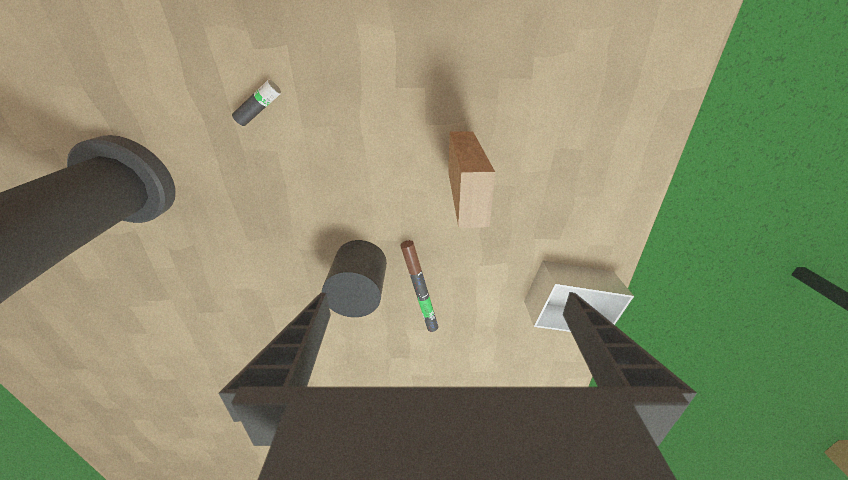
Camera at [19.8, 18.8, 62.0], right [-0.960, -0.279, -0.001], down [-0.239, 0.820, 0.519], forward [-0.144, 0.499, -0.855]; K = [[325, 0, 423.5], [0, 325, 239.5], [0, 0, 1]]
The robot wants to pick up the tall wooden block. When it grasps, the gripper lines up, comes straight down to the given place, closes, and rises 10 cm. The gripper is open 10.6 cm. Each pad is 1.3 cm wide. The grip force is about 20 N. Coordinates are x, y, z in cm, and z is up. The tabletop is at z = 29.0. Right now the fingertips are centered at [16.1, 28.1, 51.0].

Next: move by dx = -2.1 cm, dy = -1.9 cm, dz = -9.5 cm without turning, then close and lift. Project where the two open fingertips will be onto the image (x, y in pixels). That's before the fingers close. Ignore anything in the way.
[399, 194] and [555, 194]

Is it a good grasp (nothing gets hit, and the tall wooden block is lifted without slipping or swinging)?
No.
